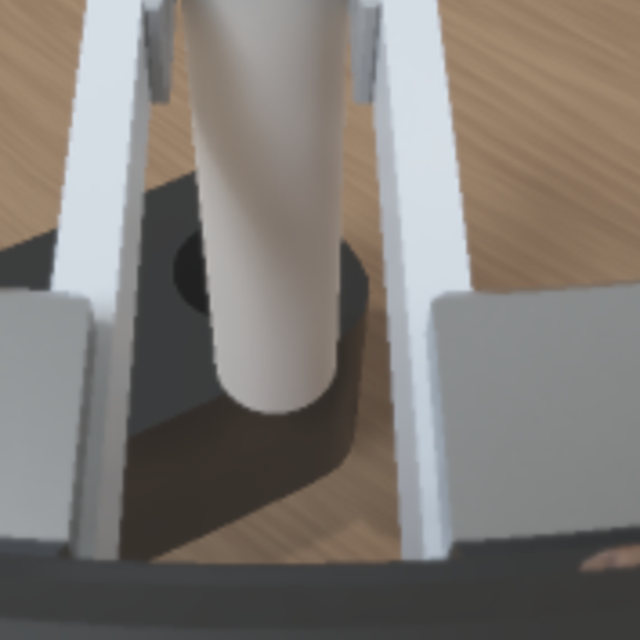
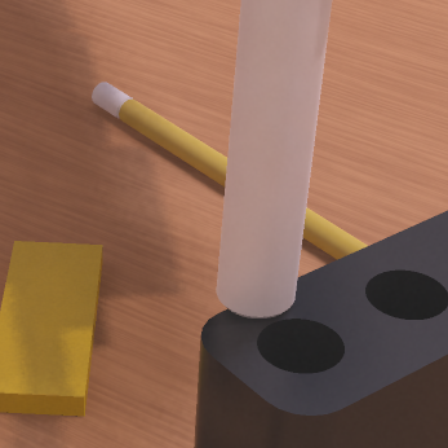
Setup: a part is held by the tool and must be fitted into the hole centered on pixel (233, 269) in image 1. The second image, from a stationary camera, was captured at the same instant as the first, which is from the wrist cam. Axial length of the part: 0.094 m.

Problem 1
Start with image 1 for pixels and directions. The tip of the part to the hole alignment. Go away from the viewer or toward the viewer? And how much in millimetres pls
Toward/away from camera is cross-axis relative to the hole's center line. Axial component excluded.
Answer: Away, 15 mm
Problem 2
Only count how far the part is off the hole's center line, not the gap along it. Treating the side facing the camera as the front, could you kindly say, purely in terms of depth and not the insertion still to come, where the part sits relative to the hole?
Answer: In front of it
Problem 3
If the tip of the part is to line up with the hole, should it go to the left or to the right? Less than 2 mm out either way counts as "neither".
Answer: Left
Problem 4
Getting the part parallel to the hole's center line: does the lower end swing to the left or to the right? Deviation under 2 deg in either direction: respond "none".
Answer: none
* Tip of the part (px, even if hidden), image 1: (276, 365)
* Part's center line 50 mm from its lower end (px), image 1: (268, 135)
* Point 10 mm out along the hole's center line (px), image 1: (231, 229)
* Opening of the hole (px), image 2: (300, 345)
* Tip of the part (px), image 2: (255, 297)
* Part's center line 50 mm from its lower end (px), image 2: (279, 64)
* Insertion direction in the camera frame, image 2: [-0.04, 0.80, 0.60]
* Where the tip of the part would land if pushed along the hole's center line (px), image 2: (255, 298)
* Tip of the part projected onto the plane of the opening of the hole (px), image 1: (276, 365)
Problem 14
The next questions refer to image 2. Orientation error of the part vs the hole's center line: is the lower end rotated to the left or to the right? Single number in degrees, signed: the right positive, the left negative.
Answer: -1
